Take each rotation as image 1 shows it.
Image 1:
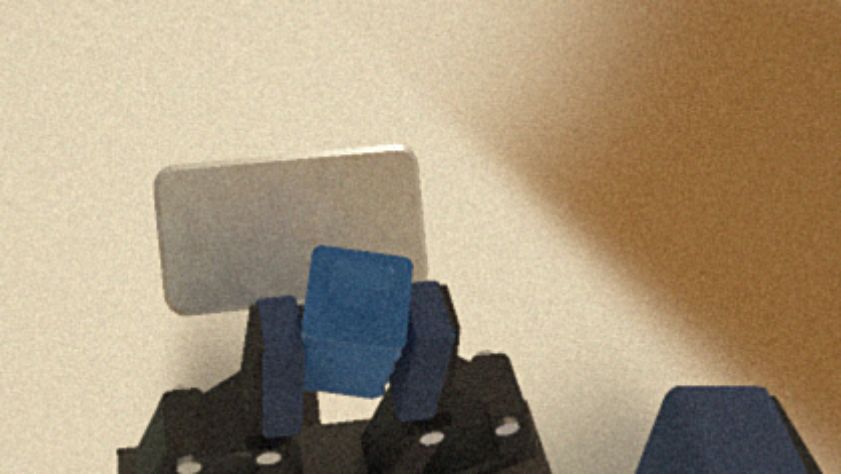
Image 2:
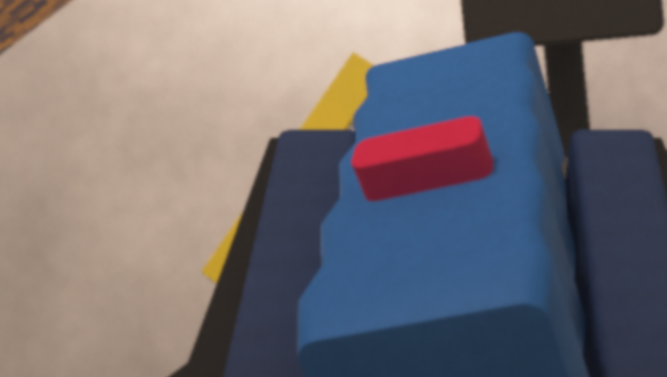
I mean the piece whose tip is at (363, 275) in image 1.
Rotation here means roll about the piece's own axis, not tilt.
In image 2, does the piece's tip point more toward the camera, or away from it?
Away
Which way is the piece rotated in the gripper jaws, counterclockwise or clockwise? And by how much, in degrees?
16° clockwise
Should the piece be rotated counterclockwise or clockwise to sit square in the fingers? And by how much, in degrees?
16° counterclockwise
